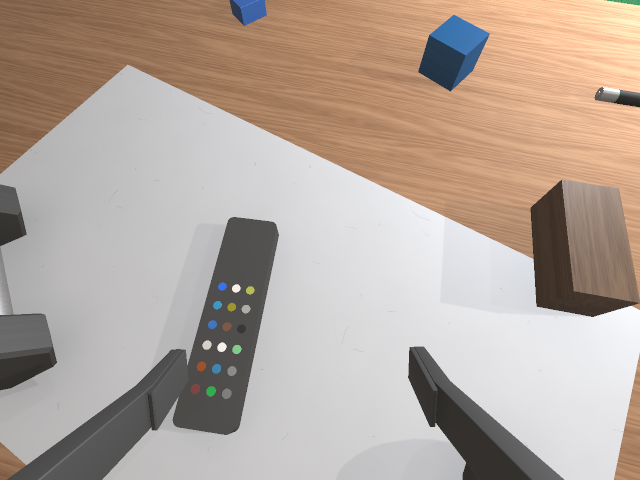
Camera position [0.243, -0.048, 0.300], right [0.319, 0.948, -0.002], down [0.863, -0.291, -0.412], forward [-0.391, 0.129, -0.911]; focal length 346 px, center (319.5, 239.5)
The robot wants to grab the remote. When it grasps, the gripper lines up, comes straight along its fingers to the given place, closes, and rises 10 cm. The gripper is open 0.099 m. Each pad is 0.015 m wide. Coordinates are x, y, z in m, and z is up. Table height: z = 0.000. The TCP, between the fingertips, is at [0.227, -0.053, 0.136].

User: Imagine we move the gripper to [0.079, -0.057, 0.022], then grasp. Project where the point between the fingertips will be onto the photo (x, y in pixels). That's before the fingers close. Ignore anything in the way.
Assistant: [254, 213]

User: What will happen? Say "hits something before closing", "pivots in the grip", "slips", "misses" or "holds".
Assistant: slips

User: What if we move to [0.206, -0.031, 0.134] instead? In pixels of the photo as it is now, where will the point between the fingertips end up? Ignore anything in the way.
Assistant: [330, 306]

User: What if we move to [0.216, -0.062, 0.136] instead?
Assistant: [274, 346]

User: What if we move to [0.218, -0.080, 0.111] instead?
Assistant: [247, 367]

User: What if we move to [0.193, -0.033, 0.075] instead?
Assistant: [318, 310]
